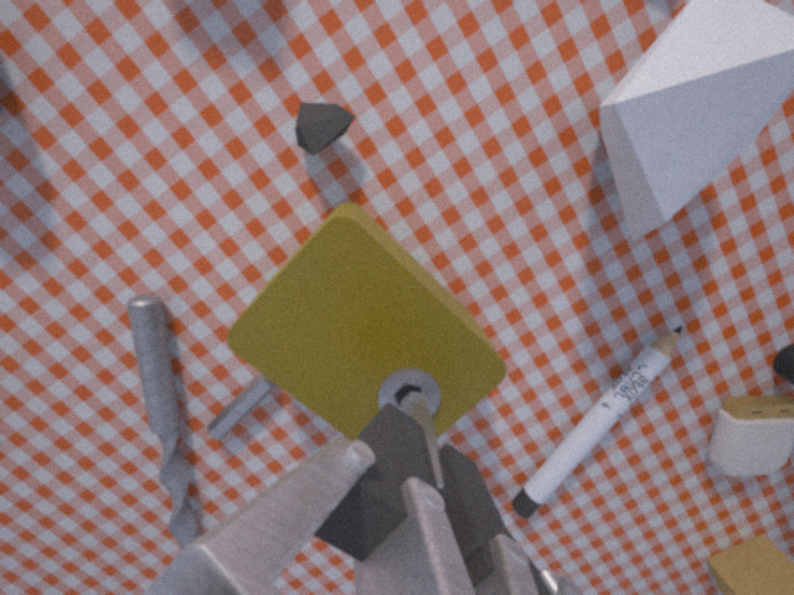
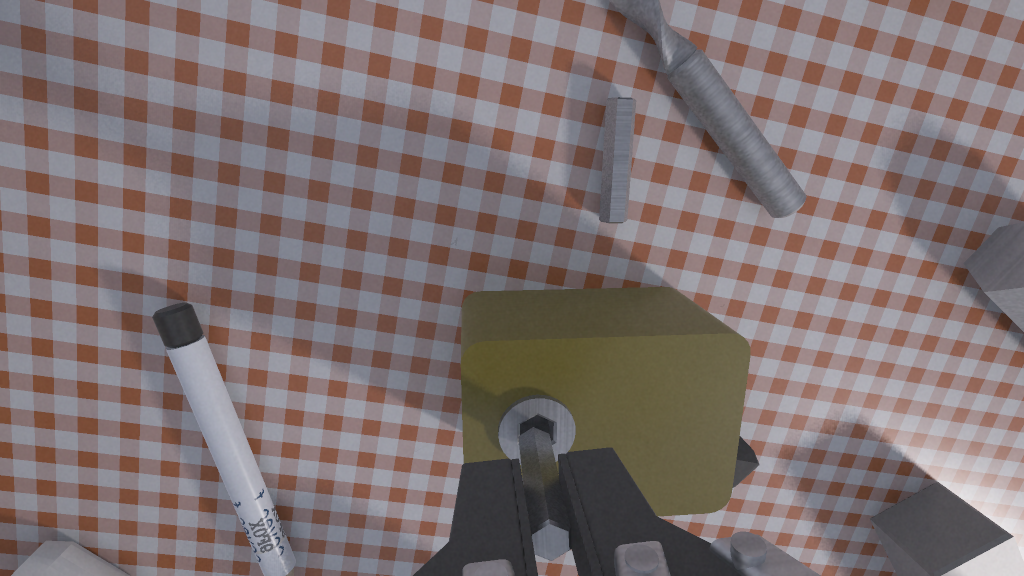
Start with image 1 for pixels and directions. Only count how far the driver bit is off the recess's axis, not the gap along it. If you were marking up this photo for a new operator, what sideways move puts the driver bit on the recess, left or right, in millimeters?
Left, 1 mm
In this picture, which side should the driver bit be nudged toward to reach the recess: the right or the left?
It should be nudged toward the left.
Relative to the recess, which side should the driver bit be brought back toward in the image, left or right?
Left
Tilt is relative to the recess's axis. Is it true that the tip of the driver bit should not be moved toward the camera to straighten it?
Yes
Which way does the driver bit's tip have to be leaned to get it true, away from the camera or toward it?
Away
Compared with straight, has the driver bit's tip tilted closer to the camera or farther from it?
Closer to the camera.
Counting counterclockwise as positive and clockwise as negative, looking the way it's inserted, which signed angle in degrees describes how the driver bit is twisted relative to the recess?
4°
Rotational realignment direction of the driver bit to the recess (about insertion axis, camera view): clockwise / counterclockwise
clockwise
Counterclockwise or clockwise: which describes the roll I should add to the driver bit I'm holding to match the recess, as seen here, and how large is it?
Clockwise, 4°.
